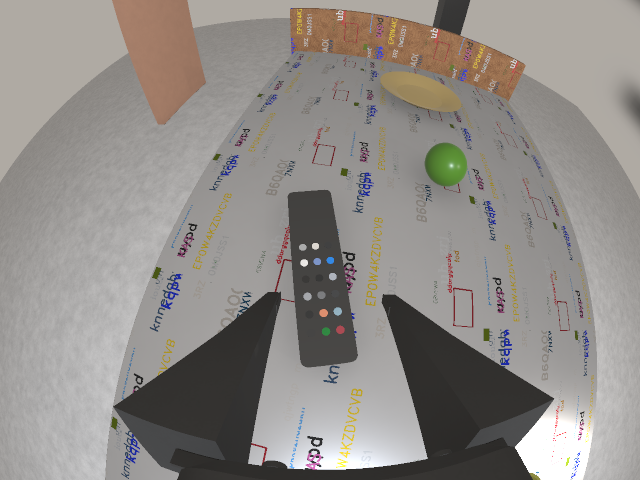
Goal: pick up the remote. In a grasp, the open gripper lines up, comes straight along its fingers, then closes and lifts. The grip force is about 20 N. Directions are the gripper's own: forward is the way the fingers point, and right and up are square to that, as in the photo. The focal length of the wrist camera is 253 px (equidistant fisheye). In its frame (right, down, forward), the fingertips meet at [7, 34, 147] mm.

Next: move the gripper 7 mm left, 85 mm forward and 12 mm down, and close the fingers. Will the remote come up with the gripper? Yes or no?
Yes

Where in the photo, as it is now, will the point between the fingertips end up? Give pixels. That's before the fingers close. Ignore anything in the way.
[319, 264]

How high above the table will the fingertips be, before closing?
14 mm
